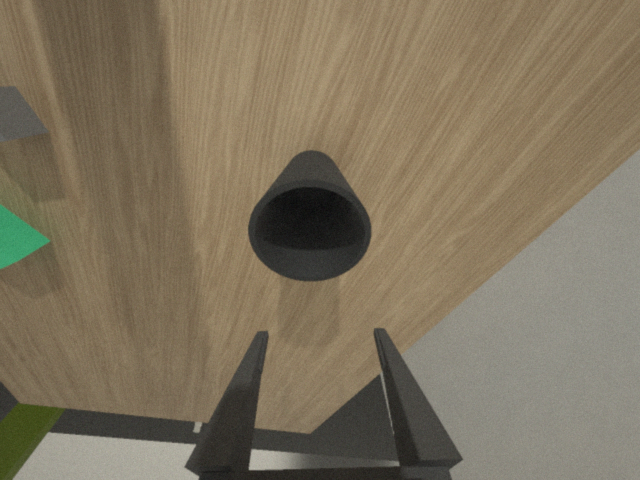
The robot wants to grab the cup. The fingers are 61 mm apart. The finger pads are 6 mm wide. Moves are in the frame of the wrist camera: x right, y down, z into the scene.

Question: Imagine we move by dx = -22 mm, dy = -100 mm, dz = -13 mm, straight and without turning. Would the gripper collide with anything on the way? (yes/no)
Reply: yes
